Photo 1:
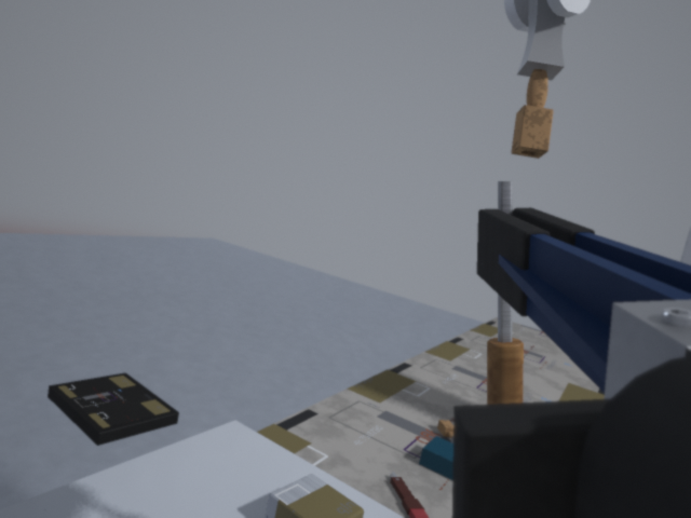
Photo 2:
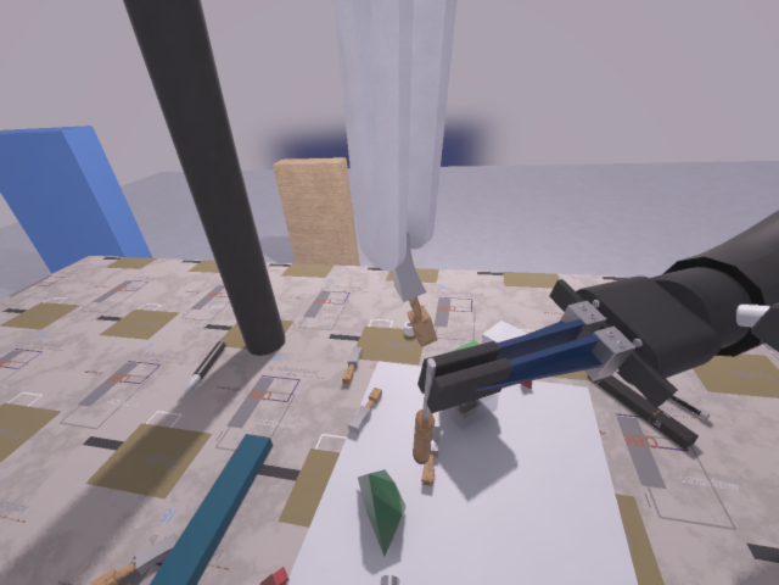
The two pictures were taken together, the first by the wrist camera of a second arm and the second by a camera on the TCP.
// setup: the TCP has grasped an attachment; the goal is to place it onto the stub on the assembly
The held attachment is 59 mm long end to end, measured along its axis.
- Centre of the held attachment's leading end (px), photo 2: (426, 337)

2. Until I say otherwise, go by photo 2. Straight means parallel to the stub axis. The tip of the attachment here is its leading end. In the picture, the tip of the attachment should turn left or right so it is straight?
left

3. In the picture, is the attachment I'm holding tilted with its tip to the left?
No
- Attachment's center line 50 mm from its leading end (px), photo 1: (546, 20)

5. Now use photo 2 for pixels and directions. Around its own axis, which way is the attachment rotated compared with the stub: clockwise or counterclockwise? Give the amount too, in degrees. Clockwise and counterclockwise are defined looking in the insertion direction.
Clockwise, 1°
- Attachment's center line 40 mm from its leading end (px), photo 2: (404, 272)
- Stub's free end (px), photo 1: (505, 181)
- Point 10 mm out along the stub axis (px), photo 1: (505, 152)

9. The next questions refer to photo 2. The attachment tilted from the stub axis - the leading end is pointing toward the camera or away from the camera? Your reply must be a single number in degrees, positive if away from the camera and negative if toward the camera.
-4
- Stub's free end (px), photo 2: (431, 362)
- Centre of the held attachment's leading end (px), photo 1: (529, 152)

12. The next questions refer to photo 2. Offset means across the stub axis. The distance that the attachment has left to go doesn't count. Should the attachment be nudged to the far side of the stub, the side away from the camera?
No
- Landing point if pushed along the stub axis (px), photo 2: (424, 349)
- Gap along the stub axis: 10 mm

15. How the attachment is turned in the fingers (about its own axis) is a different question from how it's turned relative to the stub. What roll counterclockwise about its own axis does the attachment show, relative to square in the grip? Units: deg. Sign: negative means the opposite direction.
-31
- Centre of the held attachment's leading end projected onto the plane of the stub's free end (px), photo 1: (529, 180)

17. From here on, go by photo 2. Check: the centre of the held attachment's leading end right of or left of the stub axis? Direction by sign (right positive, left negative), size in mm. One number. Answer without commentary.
-4

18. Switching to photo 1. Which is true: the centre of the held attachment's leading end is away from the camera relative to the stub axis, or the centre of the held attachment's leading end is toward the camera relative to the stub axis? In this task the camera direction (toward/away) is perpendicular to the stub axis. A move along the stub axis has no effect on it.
Away

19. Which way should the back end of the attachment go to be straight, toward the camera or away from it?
Toward the camera, by 16°.

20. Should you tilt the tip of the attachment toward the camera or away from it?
away
